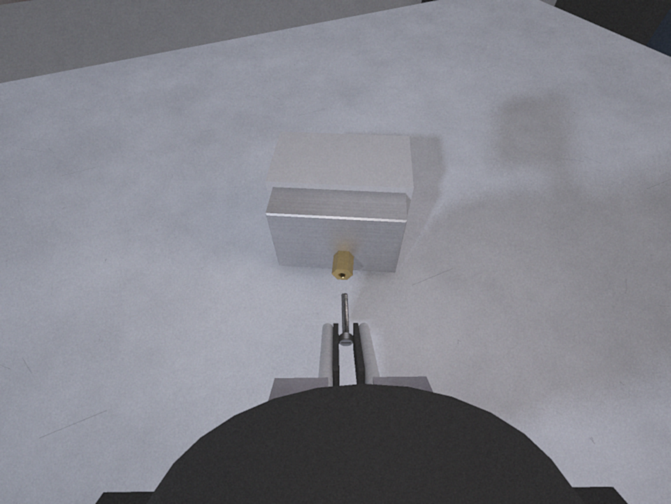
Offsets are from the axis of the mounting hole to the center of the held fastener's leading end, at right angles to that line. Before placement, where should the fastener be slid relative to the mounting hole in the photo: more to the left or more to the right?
It should be slid more to the left.
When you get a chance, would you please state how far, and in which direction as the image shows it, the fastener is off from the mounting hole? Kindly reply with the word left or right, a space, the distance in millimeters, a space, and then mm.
right 2 mm
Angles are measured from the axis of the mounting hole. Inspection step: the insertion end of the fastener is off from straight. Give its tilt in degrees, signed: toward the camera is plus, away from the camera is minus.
-8.7°
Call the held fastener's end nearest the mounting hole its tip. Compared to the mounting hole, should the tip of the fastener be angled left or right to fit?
Right.
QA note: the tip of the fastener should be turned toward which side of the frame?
Right
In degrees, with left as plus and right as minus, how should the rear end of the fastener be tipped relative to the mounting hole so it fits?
+4.9°
